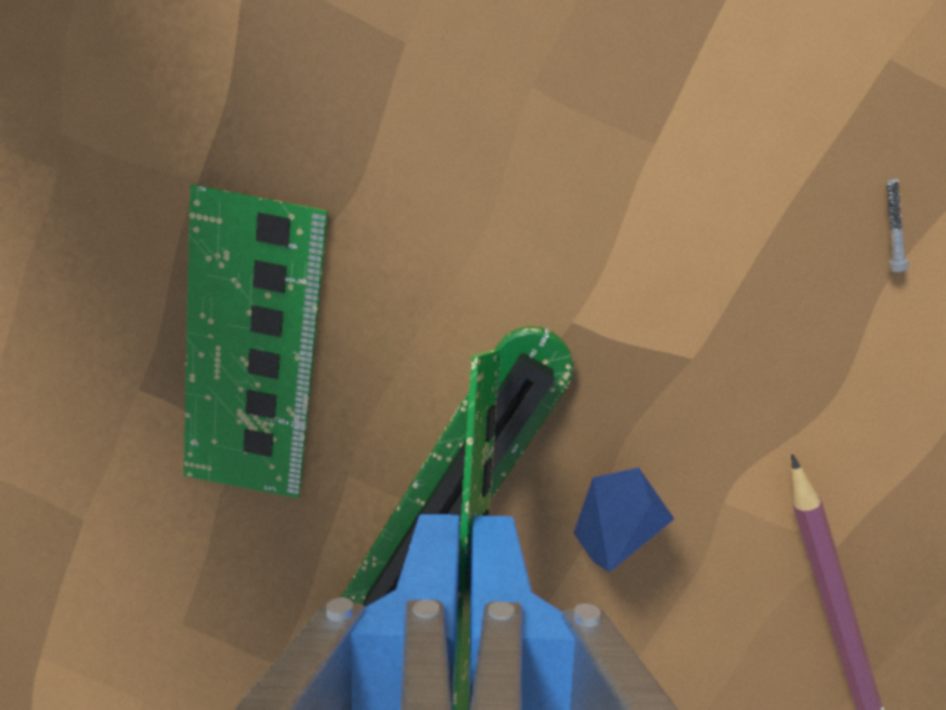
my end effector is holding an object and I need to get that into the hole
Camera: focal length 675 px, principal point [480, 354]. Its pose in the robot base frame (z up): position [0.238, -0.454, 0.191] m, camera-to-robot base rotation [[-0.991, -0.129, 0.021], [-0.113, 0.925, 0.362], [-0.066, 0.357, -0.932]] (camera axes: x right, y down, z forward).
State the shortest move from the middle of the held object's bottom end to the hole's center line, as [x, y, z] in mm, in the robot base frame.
[11.6, 8.4, 0.0]
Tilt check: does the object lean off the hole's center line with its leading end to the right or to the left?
Right
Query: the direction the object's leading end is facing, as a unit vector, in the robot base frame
[-0.12, 0.30, -0.95]
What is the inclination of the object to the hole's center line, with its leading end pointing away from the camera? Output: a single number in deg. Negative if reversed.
+17
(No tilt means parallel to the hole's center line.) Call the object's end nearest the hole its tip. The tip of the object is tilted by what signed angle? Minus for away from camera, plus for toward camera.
-17°
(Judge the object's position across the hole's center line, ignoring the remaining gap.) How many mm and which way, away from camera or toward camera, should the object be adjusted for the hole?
9 mm away from the camera.
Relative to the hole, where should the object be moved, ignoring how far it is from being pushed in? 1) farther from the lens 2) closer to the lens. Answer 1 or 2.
1
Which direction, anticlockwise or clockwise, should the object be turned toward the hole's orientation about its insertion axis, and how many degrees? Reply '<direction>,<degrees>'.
clockwise,28
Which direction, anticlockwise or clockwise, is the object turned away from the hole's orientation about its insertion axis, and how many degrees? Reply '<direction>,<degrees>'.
anticlockwise,28
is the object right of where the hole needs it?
yes
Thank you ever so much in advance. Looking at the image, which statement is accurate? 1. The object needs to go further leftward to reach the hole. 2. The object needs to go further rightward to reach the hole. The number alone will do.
1
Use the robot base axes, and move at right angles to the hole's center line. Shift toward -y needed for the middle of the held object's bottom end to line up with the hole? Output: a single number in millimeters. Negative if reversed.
-8
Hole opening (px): [449, 504]
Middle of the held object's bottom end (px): [486, 519]
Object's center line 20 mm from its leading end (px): [475, 542]
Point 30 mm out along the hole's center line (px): [437, 567]
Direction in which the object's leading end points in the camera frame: [0.15, -0.04, 0.99]
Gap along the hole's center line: 17 mm
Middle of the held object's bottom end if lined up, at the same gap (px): [442, 539]
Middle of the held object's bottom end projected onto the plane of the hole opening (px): [489, 486]
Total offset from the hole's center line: 14 mm
